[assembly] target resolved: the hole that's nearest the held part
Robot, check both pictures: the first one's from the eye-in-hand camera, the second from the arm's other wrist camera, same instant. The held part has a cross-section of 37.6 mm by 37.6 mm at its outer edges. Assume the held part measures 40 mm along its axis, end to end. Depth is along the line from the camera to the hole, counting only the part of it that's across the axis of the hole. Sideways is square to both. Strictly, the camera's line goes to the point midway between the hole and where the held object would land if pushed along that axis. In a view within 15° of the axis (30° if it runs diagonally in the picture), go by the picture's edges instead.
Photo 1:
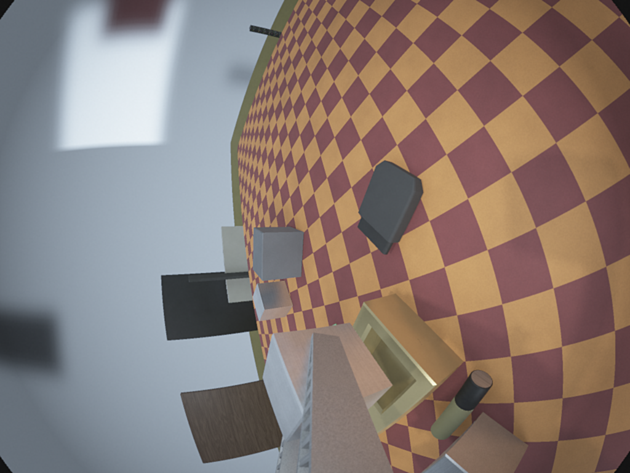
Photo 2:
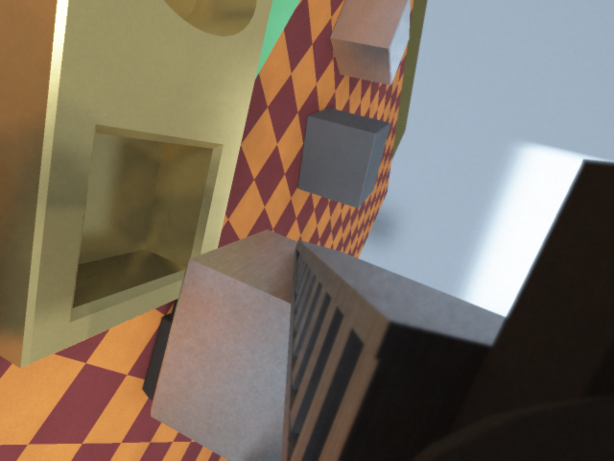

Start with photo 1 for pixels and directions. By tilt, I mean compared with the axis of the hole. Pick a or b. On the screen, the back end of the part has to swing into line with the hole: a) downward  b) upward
a
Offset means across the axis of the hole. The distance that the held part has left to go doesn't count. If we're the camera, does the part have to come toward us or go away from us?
away from us
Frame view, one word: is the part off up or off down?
up
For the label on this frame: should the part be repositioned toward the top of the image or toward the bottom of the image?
Bottom
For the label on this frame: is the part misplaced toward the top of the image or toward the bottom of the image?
Top
